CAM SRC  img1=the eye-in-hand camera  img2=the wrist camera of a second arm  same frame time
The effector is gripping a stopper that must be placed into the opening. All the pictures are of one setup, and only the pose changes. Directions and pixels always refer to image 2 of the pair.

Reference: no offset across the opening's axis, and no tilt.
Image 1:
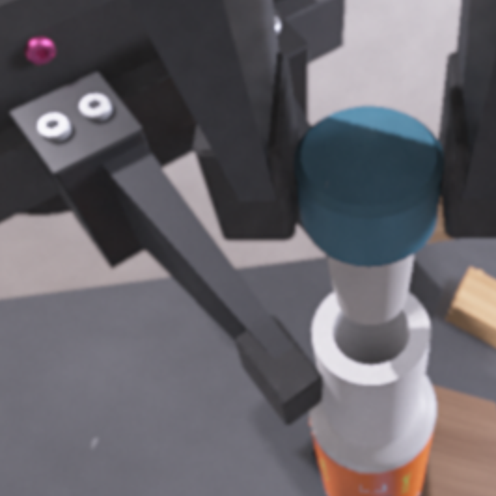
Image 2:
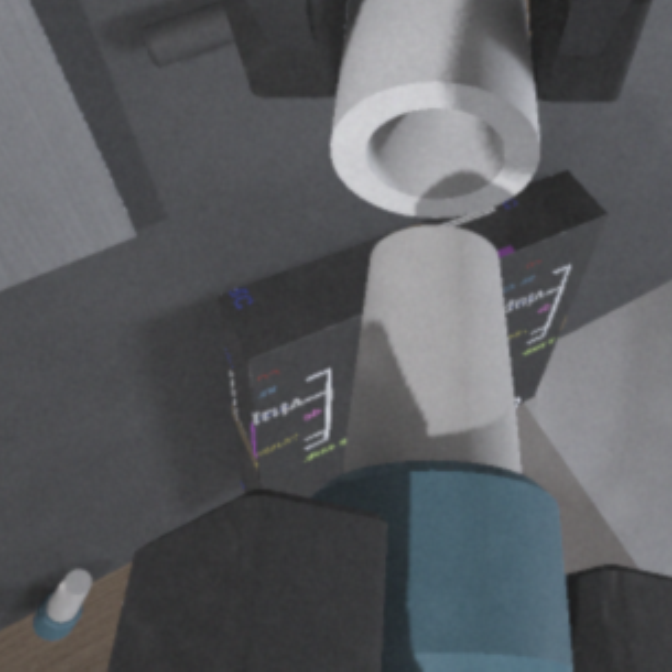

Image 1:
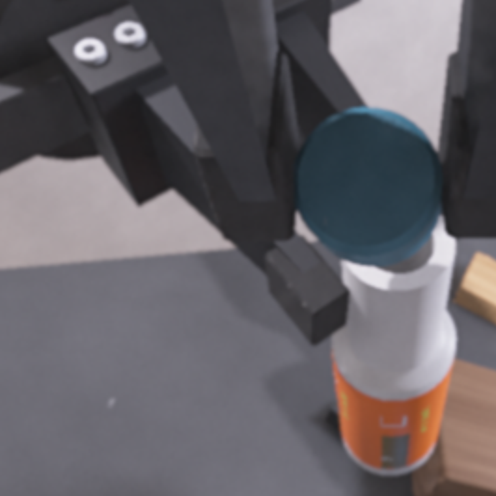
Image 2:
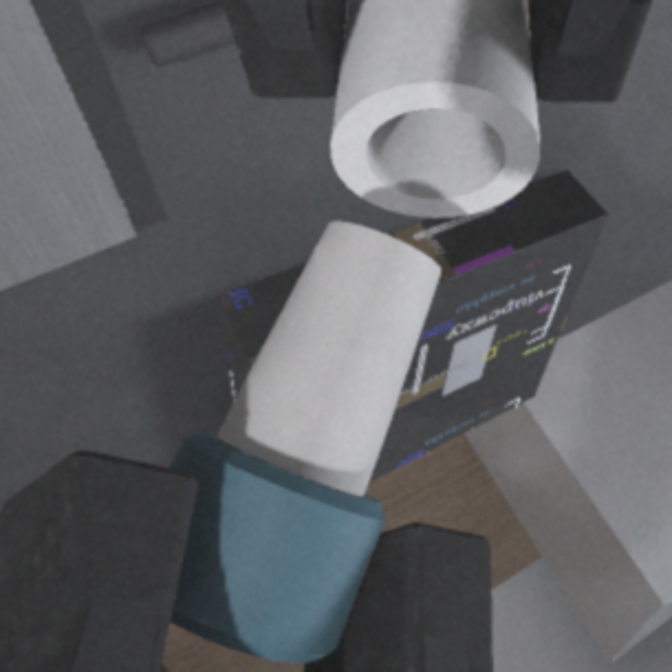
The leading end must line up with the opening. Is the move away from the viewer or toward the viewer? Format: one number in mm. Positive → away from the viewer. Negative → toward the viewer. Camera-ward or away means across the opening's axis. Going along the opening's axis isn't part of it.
-2.3

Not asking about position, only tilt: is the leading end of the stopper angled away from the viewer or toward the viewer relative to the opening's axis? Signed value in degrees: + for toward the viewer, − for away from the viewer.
19

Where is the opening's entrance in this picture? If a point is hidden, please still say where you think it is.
(436, 156)

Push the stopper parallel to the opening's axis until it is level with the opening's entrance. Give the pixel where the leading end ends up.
(389, 170)

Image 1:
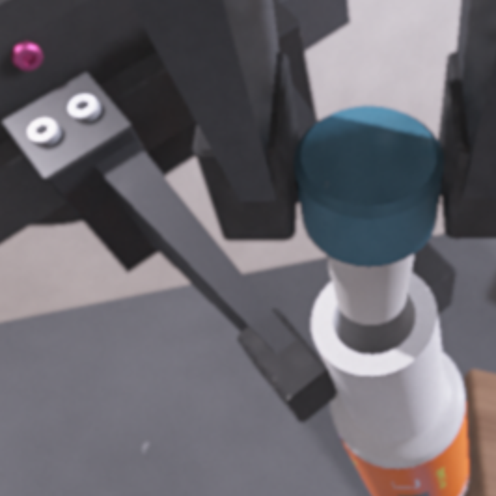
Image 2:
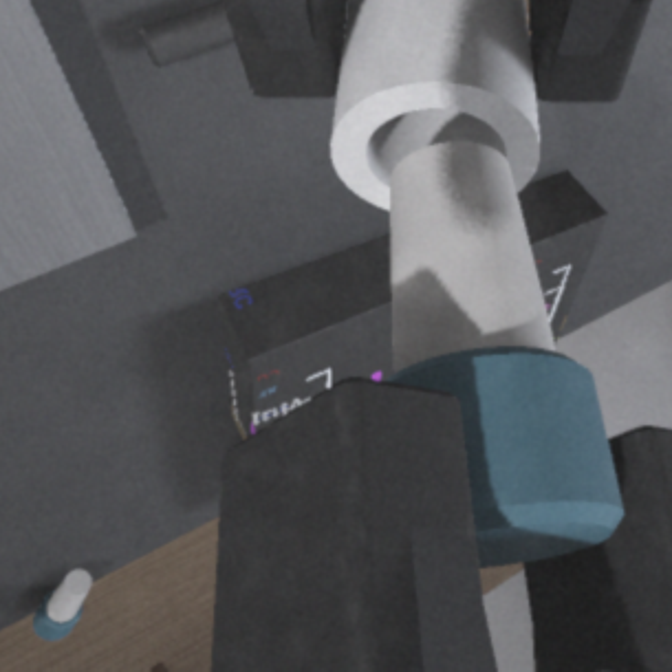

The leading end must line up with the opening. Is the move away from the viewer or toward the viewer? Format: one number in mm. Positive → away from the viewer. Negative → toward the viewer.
1.5

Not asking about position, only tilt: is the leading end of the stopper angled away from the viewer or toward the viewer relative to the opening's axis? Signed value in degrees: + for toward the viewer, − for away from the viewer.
4

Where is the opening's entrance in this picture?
(436, 156)

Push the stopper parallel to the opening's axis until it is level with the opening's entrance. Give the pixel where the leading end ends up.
(450, 146)

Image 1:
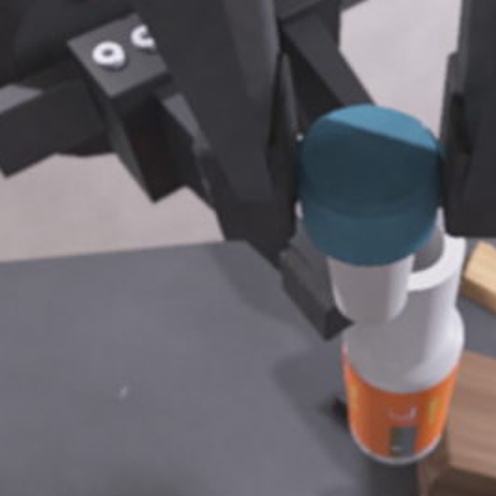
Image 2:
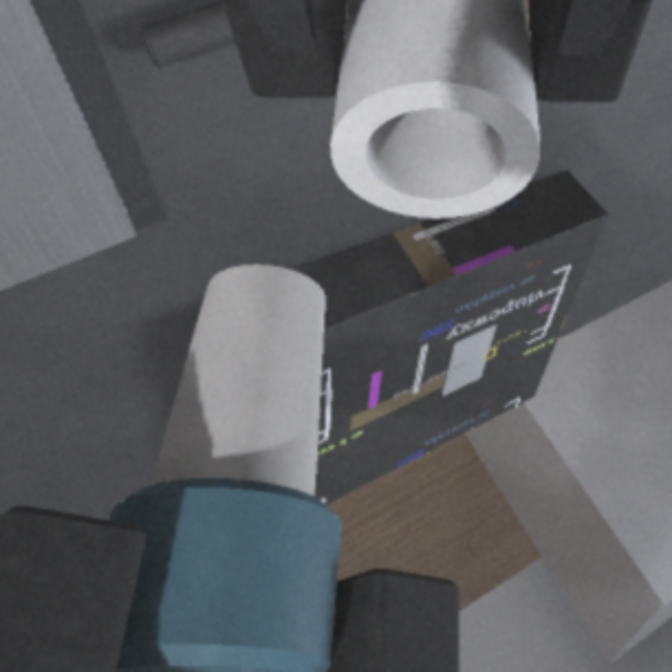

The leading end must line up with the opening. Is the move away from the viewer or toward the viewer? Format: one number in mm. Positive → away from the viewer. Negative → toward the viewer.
-10.9

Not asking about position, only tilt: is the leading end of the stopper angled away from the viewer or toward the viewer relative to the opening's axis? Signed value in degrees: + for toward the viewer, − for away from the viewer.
0

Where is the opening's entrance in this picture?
(436, 156)

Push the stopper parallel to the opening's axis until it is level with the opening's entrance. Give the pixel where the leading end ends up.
(281, 210)

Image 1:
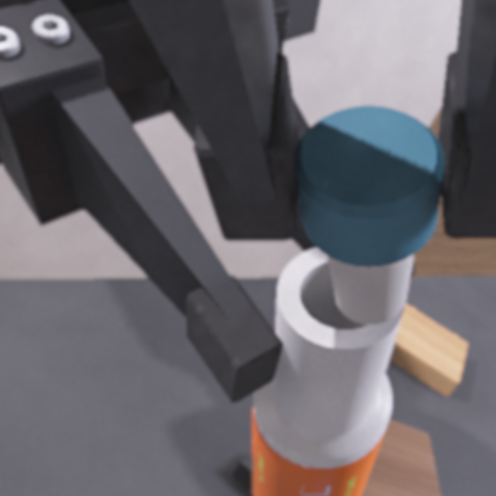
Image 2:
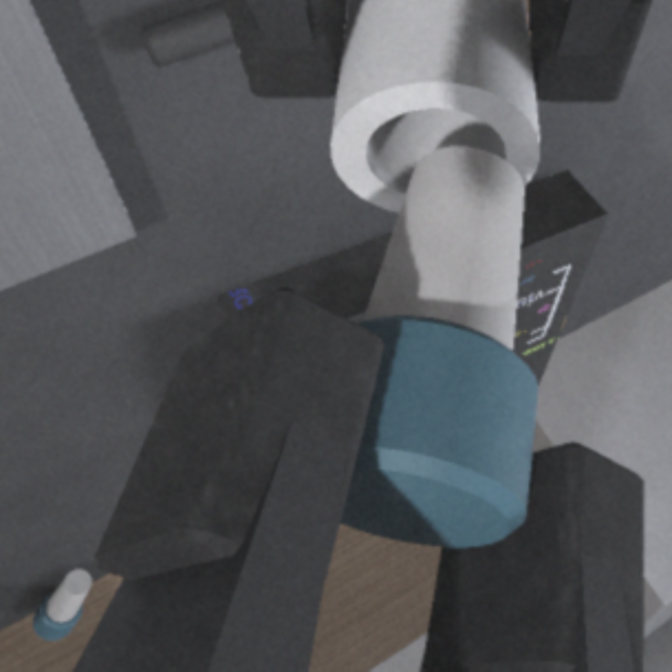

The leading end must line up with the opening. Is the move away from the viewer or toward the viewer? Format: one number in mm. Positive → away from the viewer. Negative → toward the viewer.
-3.0

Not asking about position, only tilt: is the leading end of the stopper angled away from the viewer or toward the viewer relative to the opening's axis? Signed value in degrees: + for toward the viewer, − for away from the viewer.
-2

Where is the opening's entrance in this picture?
(436, 156)

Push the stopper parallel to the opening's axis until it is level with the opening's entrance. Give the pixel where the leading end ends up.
(467, 176)
